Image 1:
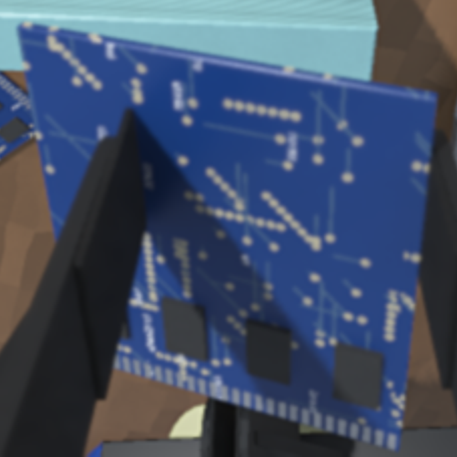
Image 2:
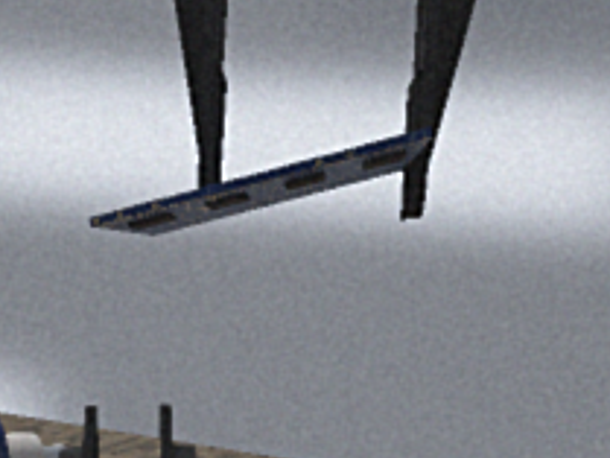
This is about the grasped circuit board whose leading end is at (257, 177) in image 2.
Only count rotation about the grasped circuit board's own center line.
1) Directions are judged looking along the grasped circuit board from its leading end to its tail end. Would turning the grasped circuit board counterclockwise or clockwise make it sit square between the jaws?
clockwise
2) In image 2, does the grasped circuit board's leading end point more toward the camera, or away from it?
toward
